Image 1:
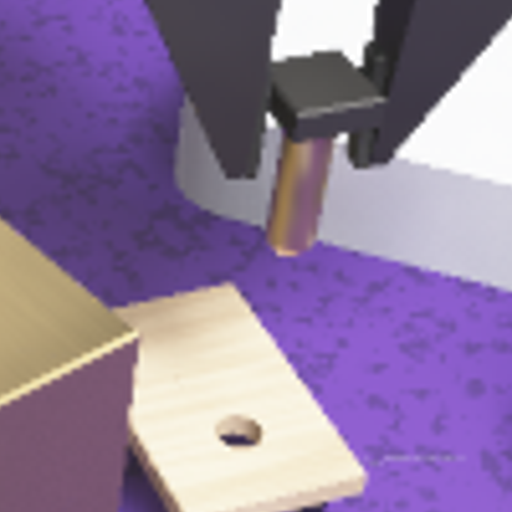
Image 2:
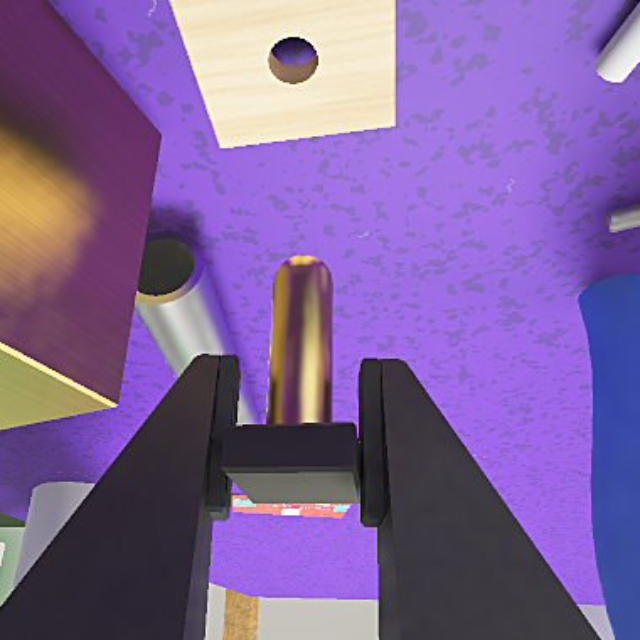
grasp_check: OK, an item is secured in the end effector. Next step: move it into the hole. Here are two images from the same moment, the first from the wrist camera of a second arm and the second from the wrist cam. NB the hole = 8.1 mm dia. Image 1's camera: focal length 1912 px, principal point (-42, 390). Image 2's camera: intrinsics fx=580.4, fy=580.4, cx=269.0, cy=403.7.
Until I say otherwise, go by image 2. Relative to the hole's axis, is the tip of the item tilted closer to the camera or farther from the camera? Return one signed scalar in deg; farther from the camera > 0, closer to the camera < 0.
0
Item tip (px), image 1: (287, 250)
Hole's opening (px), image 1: (238, 431)
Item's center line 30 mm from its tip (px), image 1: (318, 88)
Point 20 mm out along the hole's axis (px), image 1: (254, 343)
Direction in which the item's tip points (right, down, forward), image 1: [-0.03, 0.73, 0.68]
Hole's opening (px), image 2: (293, 61)
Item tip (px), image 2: (303, 261)
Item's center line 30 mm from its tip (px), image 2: (297, 476)
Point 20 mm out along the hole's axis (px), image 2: (289, 153)
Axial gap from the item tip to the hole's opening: 39 mm
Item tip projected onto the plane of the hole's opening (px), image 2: (309, 61)
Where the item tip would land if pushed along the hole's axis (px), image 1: (253, 430)
